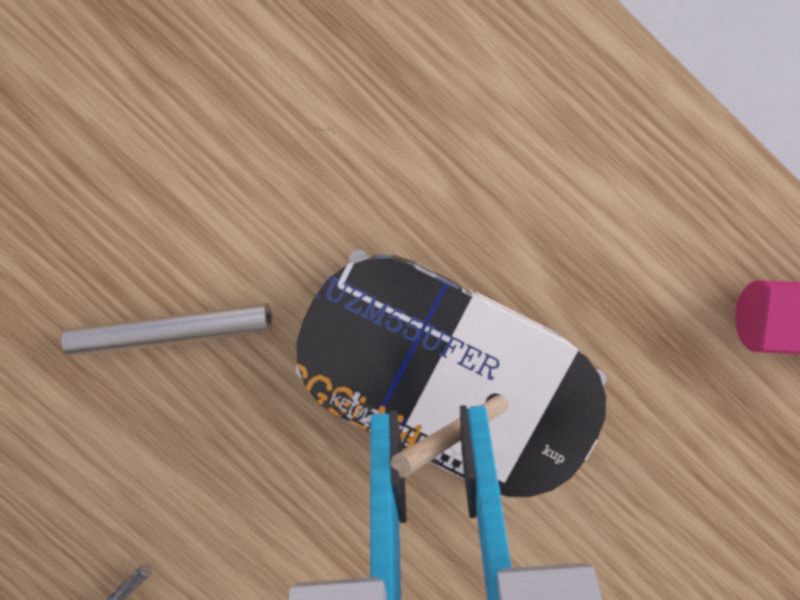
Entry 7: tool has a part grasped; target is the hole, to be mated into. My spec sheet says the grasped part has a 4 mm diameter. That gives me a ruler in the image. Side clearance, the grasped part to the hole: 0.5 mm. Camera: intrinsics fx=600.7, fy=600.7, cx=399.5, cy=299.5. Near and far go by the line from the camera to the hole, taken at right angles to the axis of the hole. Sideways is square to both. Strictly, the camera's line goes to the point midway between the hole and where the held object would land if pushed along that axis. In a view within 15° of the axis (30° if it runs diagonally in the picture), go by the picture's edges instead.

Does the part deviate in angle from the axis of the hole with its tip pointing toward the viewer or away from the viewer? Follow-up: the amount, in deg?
14° away

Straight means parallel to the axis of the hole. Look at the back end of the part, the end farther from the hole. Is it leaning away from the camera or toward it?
Toward it

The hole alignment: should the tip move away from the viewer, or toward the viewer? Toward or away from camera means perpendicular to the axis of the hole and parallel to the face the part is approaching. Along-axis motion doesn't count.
away

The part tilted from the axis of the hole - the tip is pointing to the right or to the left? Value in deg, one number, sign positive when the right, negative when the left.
+28

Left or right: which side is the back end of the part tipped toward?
Left
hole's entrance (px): (495, 402)
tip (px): (500, 403)
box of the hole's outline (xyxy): [485, 393, 505, 412]
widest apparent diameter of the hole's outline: 20 px
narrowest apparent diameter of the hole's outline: 19 px
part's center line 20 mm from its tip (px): (460, 428)
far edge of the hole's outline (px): (499, 411)
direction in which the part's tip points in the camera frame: [0.54, -0.11, 0.83]
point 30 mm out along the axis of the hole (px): (514, 448)
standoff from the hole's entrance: 9.1 mm
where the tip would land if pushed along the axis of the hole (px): (495, 392)
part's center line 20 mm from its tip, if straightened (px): (514, 434)
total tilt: 31°
